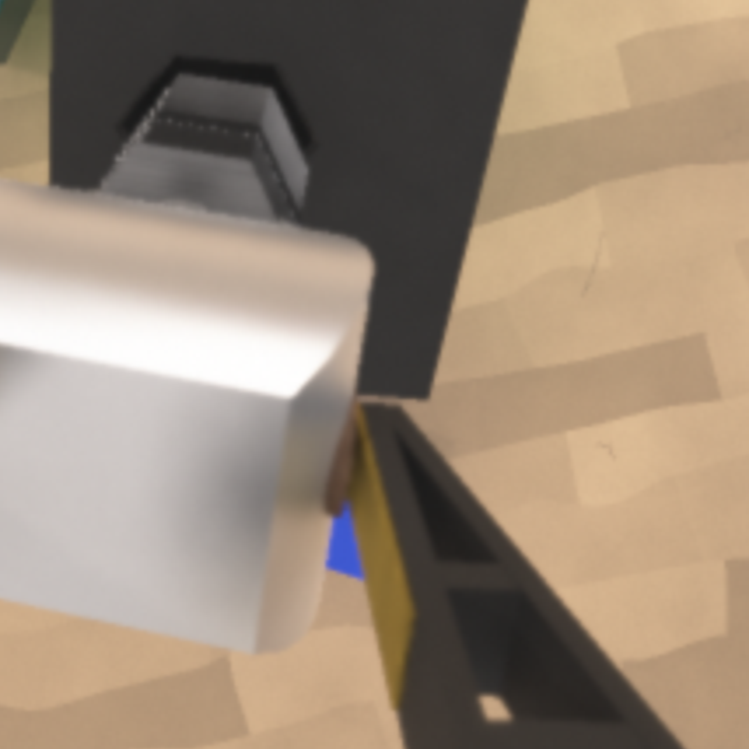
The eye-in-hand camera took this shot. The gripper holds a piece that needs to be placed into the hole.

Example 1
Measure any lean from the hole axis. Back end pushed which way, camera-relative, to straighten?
Away from the camera.
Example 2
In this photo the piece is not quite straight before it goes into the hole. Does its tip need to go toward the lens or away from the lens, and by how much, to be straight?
Toward the lens, 12°
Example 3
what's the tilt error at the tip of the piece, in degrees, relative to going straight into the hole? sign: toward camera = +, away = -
-12°
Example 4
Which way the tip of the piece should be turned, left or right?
It should be turned to the left.
